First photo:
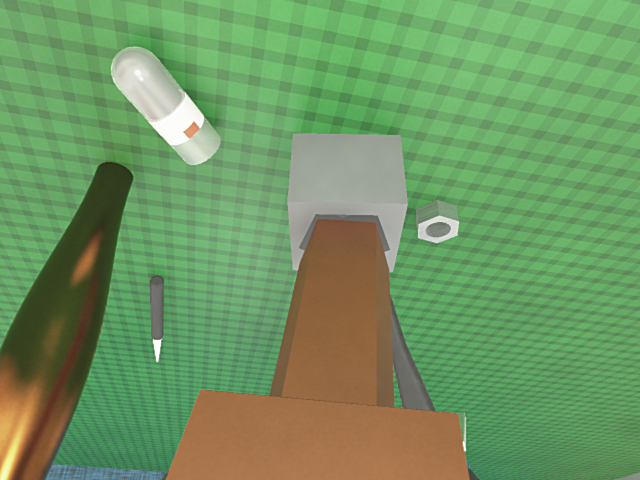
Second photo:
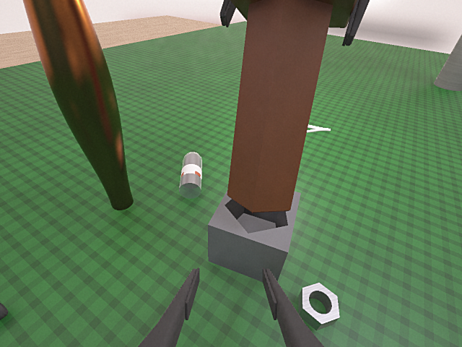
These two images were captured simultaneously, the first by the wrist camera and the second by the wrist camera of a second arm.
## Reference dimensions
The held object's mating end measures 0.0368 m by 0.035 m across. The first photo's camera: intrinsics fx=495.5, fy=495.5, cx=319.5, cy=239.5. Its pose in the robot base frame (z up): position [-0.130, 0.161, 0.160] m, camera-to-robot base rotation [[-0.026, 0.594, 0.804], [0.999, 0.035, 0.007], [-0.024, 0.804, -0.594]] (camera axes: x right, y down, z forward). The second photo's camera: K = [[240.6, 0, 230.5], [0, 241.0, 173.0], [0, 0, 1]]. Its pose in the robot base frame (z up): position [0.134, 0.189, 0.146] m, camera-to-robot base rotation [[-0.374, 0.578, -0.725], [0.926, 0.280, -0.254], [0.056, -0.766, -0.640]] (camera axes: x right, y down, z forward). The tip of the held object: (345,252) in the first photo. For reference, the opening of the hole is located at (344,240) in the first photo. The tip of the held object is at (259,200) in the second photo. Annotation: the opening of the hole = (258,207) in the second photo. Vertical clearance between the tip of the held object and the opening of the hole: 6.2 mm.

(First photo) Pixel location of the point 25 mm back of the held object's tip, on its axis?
(341,290)

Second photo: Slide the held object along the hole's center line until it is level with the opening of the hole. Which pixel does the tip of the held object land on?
(258,207)

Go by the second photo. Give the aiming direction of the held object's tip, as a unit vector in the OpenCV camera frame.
[-0.11, 0.94, 0.31]

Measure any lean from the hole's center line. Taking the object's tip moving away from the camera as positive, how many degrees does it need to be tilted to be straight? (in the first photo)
-22°

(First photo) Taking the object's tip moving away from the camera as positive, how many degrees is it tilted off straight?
22°

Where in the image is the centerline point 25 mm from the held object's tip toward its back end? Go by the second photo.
(266,159)

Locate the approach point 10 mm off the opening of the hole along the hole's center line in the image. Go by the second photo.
(260,195)

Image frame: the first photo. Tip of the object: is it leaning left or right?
Right.

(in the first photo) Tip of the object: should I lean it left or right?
Left.

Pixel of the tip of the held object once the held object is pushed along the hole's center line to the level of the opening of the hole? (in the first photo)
(344,240)

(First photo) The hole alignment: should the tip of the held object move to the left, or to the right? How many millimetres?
0.0 mm

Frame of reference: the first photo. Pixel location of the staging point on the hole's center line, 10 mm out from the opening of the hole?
(345,260)

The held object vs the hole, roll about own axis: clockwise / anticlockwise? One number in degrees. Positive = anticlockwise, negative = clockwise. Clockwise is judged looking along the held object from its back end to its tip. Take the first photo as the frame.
0

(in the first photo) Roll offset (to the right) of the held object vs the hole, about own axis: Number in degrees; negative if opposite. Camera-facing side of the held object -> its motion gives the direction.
0
